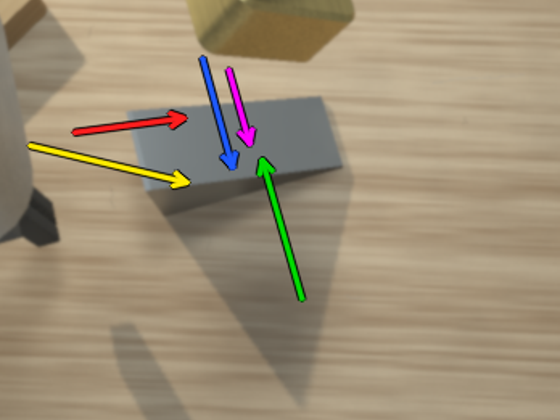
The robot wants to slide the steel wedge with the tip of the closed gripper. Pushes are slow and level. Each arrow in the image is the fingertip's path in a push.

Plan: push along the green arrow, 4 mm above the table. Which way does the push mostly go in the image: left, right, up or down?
up

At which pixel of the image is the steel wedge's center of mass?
(215, 153)

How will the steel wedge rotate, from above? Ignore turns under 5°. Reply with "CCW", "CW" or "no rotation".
CCW
